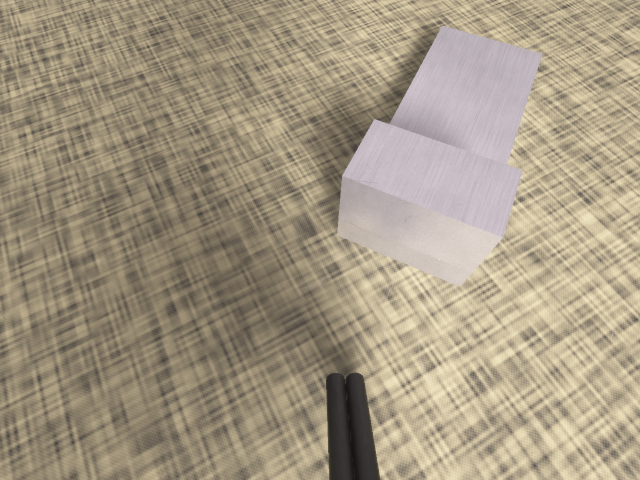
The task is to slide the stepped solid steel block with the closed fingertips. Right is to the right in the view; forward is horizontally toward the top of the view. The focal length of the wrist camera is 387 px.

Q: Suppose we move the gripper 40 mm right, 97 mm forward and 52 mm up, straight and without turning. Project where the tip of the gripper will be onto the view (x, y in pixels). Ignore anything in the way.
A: [452, 87]

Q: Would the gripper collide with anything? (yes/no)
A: yes

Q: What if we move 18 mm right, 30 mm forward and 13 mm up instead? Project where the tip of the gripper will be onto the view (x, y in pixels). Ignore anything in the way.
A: [390, 292]

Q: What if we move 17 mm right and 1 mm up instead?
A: [390, 381]

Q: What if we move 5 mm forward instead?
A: [344, 367]

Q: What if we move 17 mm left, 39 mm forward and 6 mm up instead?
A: [300, 277]
